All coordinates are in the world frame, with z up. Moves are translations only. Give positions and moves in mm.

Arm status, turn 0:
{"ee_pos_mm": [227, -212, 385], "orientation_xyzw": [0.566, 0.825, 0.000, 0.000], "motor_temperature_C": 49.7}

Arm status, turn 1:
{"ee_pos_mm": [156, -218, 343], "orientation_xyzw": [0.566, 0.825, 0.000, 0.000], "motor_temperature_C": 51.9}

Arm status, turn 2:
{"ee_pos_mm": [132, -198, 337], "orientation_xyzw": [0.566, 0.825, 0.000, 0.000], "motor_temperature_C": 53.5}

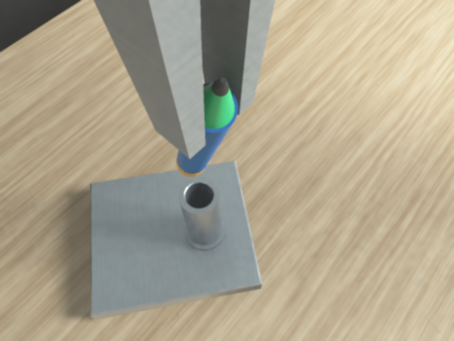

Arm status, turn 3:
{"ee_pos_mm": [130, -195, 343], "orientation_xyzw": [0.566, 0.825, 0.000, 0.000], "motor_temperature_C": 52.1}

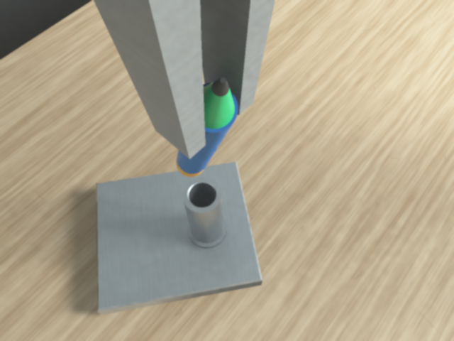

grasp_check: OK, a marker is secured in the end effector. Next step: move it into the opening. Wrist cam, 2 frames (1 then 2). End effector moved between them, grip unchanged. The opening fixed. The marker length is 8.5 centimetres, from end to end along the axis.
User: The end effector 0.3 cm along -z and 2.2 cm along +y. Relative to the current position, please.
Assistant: [0, 22, -3]
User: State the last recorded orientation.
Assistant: [0.566, 0.825, 0.000, 0.000]
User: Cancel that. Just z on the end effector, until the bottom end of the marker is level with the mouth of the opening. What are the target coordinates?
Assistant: [130, -195, 317]
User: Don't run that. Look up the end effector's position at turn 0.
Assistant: [227, -212, 385]
